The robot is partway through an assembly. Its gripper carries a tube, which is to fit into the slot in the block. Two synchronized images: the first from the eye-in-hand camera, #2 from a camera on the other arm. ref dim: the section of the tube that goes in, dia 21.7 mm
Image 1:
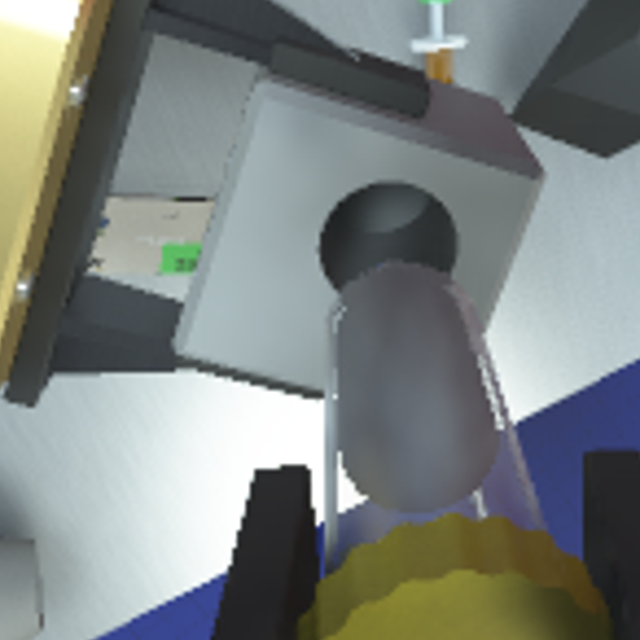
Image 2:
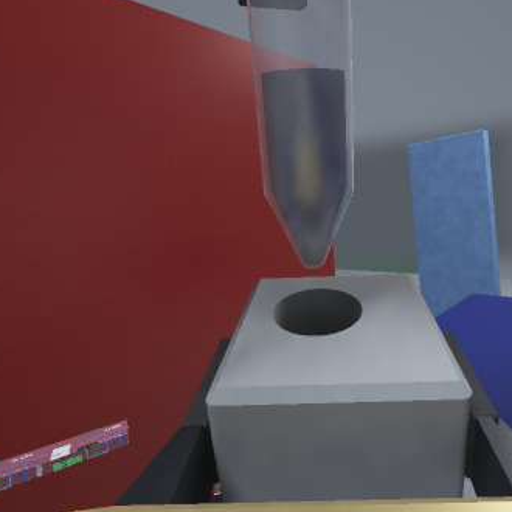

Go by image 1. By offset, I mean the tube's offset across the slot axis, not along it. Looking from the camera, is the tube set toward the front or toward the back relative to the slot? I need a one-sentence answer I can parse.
It is set toward the front.

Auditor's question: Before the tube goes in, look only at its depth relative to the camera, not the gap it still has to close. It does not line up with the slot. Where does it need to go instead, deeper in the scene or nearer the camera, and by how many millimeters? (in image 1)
Deeper in the scene, 1 mm

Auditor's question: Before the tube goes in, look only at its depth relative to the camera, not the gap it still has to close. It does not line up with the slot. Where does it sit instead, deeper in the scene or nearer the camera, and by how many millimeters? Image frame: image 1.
Nearer the camera, 1 mm
